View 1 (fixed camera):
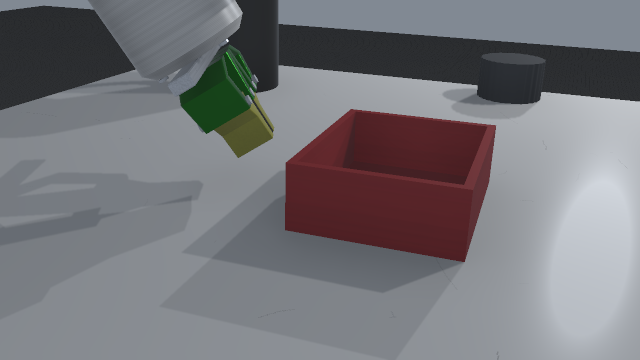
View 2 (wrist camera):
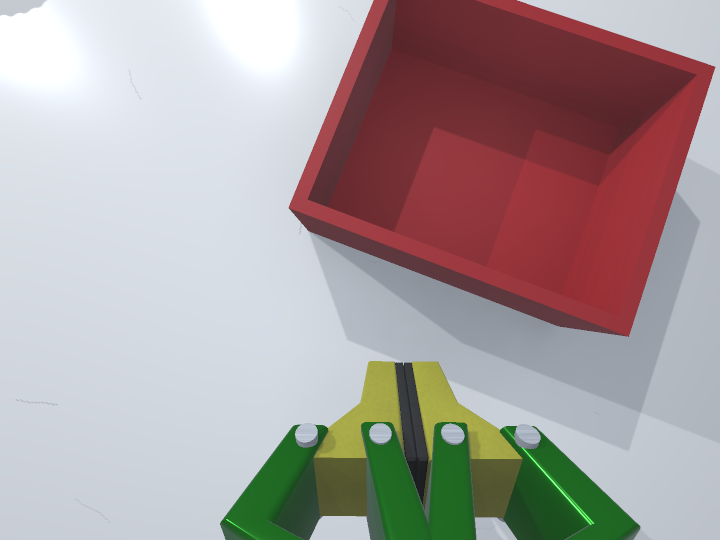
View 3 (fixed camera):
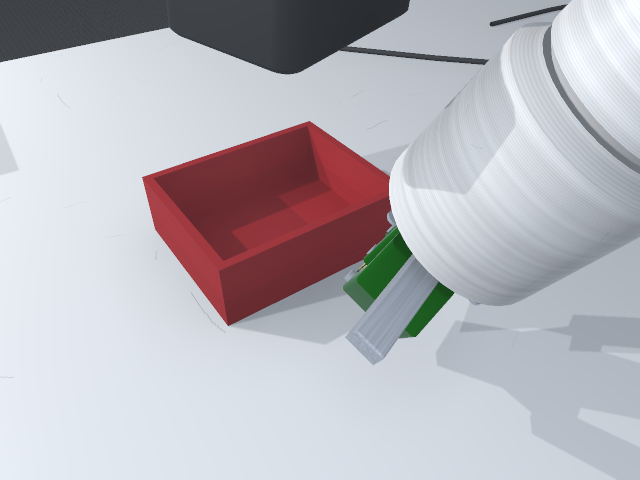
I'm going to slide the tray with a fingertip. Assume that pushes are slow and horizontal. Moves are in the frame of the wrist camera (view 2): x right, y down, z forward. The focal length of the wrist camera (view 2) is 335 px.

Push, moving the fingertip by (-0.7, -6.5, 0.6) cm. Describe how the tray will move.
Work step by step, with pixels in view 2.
The push goes from (401, 389) to (377, 166).
In view 2, it goes mostly up.
The center of mass is at (478, 166). Projected to the push's height, it's at (489, 152).
The push's line passes left of the center of mass.
Pushing up, left of the center of mass, turns it clockwise.
Answer: It slides, and turns clockwise by about 25° (seen from above).
